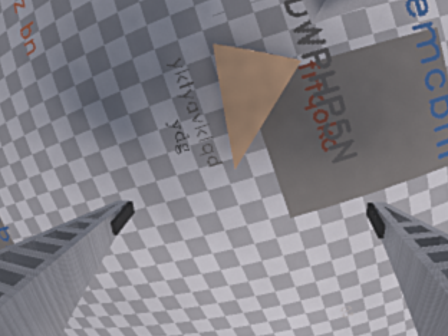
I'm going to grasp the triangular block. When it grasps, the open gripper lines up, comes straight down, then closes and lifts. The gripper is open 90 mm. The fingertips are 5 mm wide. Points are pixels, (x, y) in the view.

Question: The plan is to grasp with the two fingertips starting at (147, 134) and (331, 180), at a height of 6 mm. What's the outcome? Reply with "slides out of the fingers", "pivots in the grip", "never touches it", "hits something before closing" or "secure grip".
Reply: secure grip
